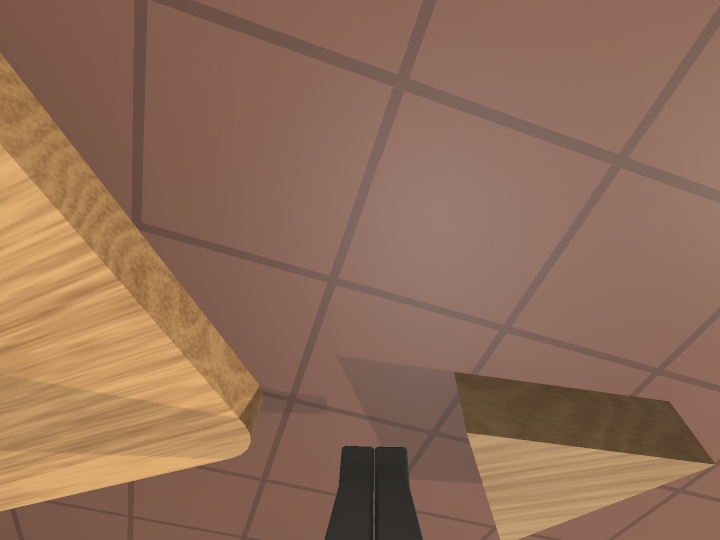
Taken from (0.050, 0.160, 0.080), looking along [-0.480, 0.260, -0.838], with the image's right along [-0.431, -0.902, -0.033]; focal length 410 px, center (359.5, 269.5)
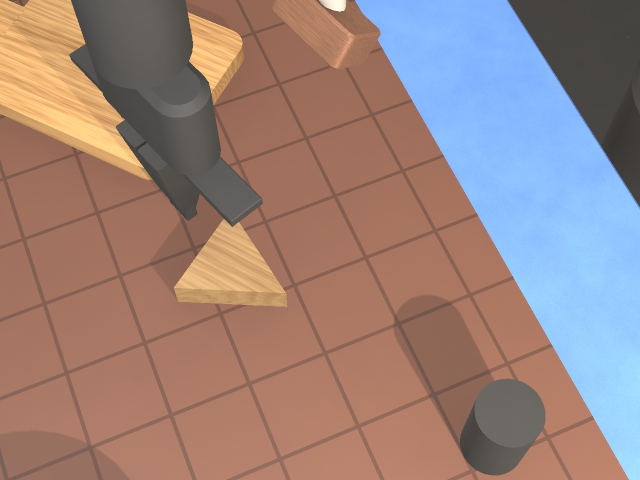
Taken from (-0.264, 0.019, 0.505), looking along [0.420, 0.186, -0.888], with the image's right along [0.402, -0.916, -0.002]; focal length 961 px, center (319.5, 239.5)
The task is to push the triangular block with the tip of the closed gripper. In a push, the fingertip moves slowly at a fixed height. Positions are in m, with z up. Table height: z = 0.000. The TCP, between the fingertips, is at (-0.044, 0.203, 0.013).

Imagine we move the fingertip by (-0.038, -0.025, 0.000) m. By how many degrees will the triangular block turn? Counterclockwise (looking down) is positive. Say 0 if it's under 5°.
25

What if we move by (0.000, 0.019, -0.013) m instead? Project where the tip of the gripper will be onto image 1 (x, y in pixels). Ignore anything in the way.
(319, 429)
